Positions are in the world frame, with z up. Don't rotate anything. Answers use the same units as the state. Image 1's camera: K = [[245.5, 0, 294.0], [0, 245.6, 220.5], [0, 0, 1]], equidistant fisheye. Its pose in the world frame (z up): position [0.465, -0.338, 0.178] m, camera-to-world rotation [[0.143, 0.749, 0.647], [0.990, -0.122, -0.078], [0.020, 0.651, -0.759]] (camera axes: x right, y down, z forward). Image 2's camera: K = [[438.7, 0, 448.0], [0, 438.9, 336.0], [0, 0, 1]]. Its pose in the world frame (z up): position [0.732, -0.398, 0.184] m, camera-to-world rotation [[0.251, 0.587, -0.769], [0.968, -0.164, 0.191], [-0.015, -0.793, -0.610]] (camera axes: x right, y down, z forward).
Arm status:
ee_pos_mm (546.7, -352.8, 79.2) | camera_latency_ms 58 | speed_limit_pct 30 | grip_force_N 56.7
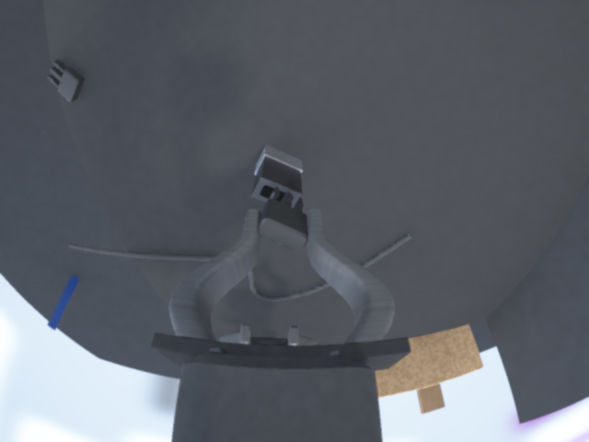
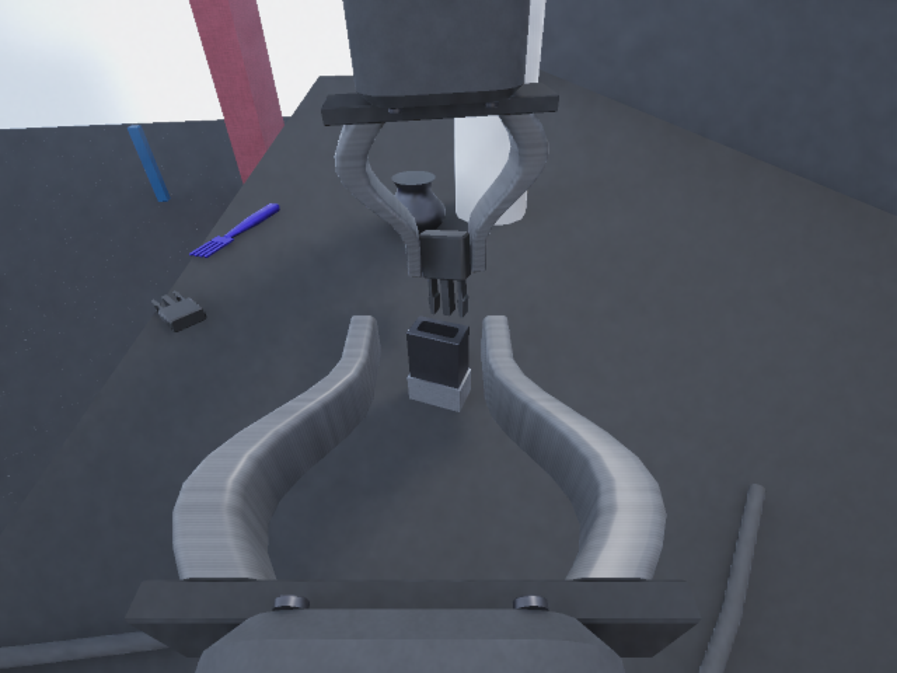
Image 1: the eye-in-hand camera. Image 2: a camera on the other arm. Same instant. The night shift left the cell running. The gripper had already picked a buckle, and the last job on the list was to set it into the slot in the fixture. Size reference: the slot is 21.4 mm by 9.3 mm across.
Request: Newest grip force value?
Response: 56.7 N
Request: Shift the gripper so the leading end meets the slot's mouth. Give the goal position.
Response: (549.5, -359.8, 72.0)
